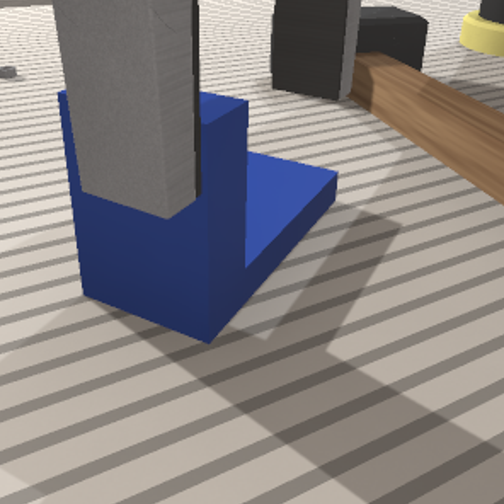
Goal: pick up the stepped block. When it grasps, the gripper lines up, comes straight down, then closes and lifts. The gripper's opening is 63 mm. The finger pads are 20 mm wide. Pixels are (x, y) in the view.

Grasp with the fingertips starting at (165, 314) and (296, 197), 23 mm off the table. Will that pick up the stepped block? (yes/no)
yes
